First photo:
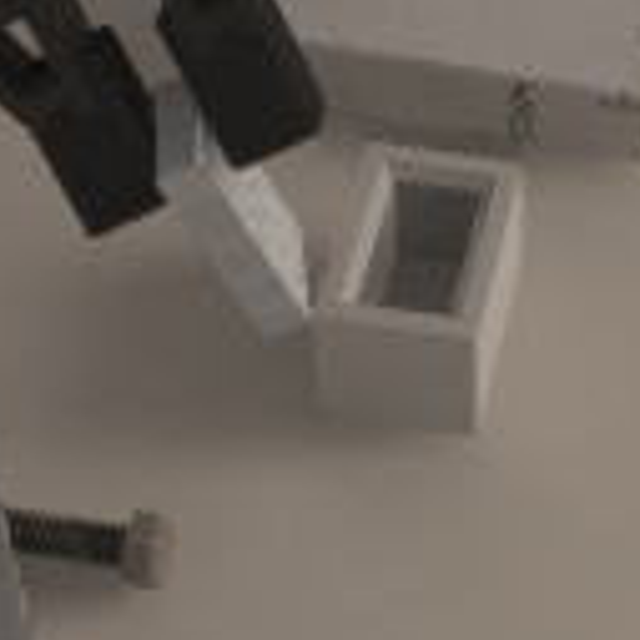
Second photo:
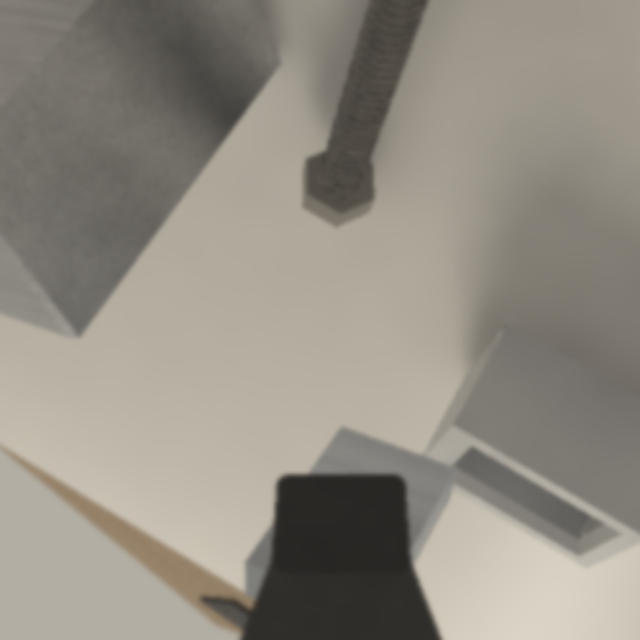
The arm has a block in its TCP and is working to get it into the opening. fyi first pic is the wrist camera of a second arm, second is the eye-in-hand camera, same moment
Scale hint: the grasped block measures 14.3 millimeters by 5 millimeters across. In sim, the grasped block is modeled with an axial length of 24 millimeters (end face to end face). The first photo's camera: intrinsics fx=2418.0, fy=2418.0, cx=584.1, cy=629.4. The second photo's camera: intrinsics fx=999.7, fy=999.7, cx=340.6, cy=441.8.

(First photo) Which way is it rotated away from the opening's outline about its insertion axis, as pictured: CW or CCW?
CCW
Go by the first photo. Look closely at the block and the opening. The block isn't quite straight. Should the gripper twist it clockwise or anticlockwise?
clockwise
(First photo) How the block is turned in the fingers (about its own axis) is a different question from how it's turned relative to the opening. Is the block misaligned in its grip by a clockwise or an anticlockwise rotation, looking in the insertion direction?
Clockwise
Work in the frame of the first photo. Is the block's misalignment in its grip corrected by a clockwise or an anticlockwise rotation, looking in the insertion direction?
Anticlockwise
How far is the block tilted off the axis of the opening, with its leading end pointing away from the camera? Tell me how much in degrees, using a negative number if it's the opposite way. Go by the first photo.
-2
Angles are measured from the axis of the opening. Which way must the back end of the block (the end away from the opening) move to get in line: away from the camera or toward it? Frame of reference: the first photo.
Toward it
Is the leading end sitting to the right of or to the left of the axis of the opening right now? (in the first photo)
left
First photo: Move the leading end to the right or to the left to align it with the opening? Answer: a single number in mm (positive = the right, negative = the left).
15
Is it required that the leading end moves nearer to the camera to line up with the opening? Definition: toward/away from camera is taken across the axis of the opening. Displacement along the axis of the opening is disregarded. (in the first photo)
no
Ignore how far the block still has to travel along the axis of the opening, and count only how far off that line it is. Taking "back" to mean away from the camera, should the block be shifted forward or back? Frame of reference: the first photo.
back
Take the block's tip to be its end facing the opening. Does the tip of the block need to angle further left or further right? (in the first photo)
Further left
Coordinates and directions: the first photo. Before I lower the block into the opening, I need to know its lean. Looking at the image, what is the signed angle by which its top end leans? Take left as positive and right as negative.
22°
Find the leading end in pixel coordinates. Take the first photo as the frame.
(285, 285)
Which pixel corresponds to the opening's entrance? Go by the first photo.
(420, 237)
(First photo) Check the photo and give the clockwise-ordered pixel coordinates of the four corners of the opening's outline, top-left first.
(393, 169), (482, 182), (448, 307), (355, 293)
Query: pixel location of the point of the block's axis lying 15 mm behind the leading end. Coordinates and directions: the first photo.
(218, 187)
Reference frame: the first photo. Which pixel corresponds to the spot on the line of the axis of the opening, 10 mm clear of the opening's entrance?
(418, 171)
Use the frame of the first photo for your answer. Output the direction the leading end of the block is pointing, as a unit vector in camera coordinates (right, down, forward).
[0.35, 0.54, 0.76]
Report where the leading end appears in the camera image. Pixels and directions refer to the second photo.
(397, 460)
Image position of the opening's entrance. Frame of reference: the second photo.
(524, 501)
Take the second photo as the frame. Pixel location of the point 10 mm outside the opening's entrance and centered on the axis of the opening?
(492, 567)
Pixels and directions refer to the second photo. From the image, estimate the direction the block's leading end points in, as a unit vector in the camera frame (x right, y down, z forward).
[0.42, -0.59, 0.69]
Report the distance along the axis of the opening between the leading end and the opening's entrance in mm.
8 mm
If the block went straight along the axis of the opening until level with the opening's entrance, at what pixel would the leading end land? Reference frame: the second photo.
(428, 404)
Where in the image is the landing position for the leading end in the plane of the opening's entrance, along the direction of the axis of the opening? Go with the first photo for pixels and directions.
(290, 338)
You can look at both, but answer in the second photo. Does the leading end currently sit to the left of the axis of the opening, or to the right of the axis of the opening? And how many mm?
16 mm left
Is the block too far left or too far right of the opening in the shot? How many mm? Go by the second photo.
Left, 16 mm
